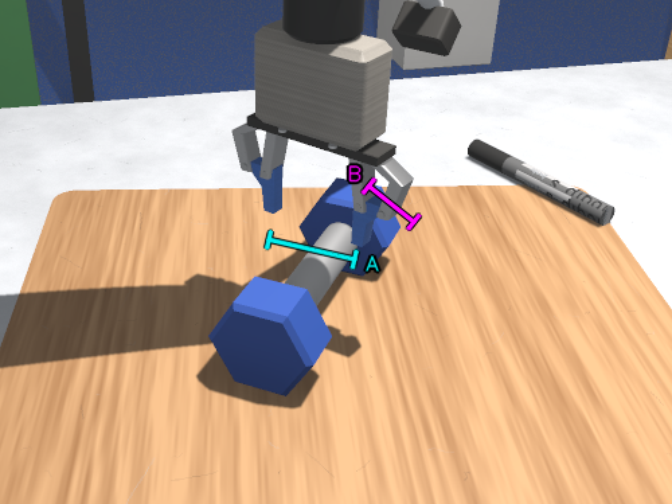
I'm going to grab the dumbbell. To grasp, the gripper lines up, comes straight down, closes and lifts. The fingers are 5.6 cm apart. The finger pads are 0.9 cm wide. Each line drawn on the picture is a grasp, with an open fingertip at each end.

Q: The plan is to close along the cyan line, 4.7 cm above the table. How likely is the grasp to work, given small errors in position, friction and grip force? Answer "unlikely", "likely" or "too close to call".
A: unlikely
